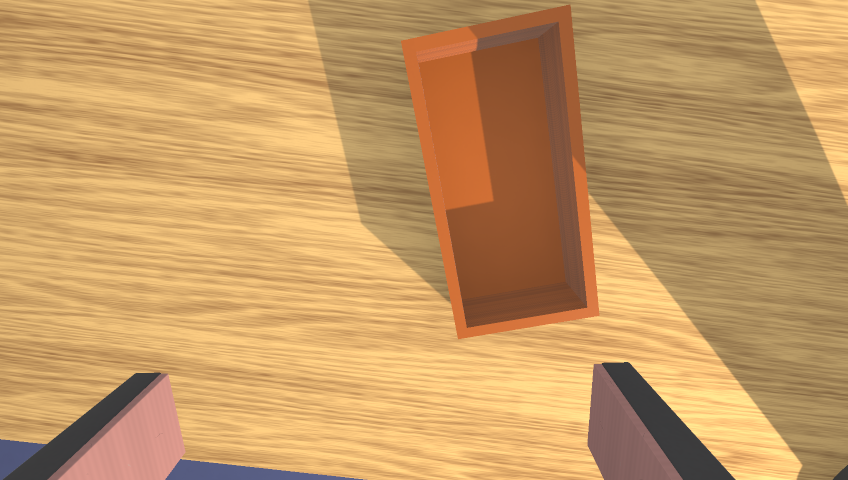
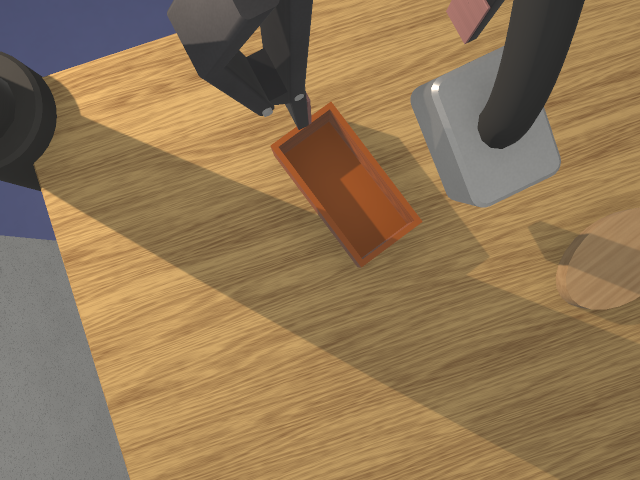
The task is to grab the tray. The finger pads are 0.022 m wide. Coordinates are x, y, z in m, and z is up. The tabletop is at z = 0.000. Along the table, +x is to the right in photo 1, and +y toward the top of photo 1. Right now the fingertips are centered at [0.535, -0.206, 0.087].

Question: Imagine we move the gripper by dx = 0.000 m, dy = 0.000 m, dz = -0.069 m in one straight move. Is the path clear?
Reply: No.

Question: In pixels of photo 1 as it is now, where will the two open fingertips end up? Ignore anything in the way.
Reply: [278, 297] and [525, 290]

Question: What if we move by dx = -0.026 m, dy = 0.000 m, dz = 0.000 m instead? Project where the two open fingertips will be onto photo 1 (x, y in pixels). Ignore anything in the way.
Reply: [68, 411] and [475, 403]

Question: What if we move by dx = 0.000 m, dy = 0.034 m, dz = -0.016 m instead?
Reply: [193, 256] and [580, 244]
